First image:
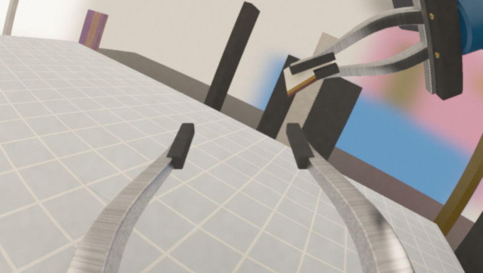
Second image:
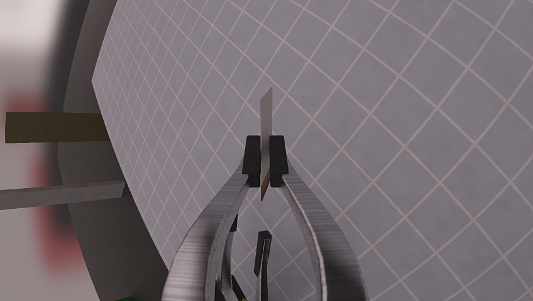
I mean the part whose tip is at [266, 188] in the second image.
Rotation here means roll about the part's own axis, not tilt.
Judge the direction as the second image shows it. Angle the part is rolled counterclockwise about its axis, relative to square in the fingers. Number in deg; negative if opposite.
-13
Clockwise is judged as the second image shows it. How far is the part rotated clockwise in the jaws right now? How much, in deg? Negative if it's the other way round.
+13
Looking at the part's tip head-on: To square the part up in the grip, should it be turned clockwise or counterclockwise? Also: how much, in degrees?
clockwise, 13°
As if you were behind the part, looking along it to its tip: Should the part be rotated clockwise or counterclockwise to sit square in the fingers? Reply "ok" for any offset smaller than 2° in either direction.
counterclockwise
